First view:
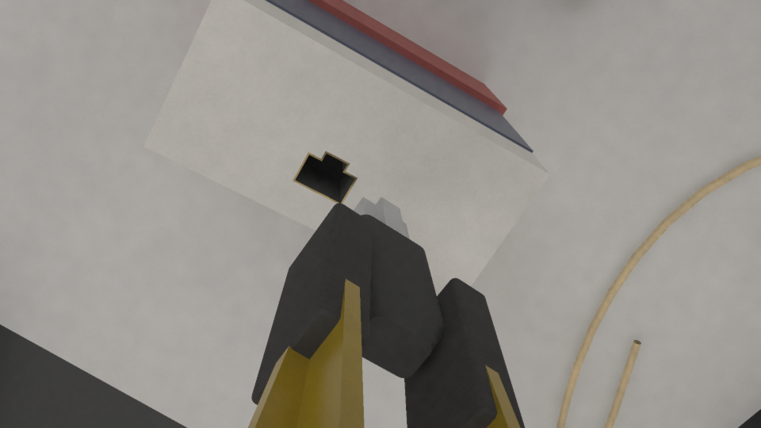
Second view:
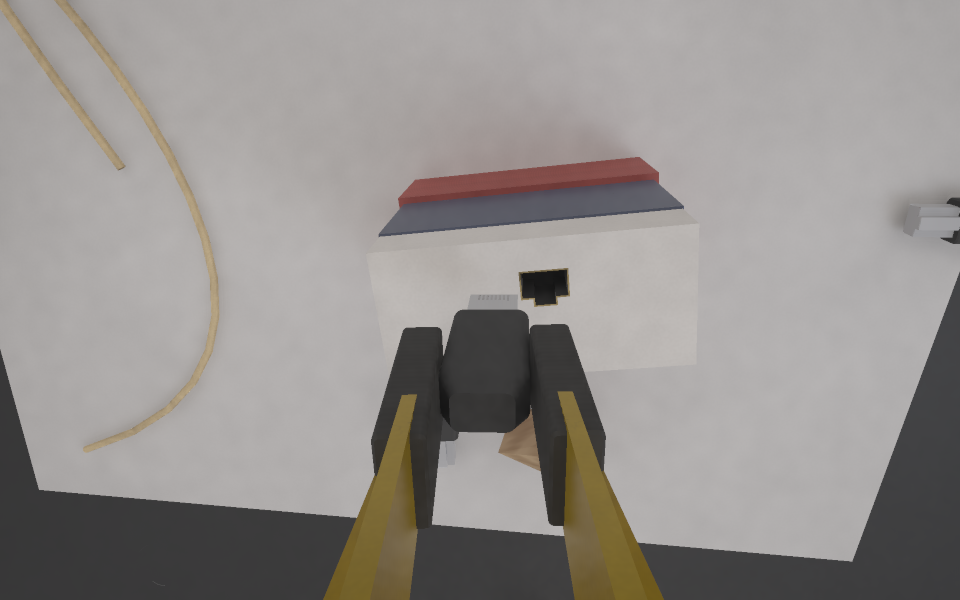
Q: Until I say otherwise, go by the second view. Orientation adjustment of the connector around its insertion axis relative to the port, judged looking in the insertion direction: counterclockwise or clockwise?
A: counterclockwise
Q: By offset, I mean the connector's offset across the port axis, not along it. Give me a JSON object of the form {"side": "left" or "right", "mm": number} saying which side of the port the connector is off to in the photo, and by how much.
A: {"side": "left", "mm": 13}
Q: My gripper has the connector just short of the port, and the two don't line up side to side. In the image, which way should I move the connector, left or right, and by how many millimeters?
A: Right, 13 mm
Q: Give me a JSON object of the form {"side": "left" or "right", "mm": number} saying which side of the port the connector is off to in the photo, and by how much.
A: {"side": "left", "mm": 13}
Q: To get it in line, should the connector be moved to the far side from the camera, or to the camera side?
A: To the camera side, 2 mm.
